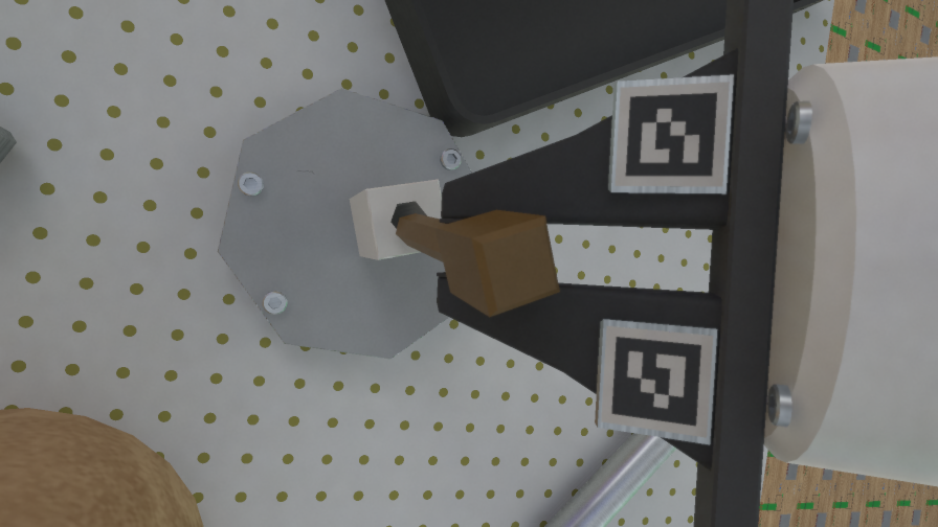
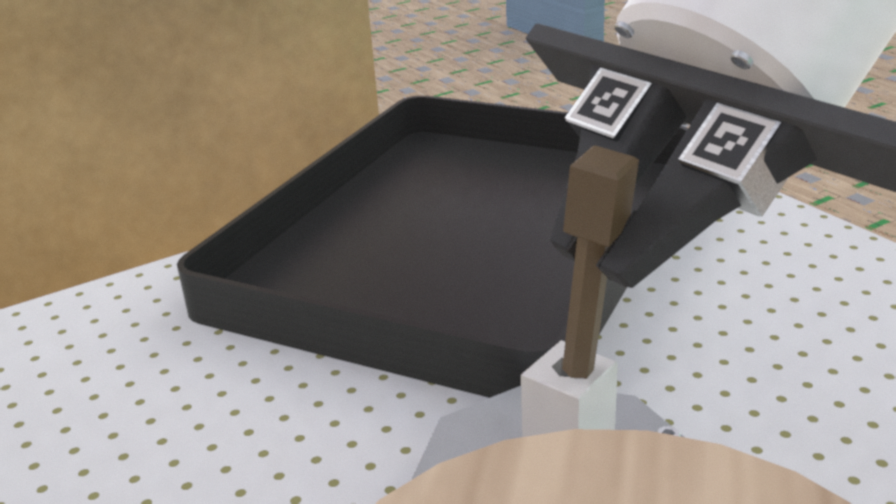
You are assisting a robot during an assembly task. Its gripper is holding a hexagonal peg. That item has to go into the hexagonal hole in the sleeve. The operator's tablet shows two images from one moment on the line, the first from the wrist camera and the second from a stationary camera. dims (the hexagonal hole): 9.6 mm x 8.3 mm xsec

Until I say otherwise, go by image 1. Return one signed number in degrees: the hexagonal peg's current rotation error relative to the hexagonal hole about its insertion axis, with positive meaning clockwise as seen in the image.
-6

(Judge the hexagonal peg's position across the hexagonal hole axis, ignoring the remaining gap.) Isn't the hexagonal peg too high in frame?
No

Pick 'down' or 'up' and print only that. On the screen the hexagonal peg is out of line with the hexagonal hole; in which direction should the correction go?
up

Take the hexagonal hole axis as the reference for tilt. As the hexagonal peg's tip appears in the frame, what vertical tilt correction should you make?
Tip tilted down

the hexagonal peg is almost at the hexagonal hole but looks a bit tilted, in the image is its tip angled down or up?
its tip is angled up.

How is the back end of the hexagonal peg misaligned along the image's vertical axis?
Tilted down
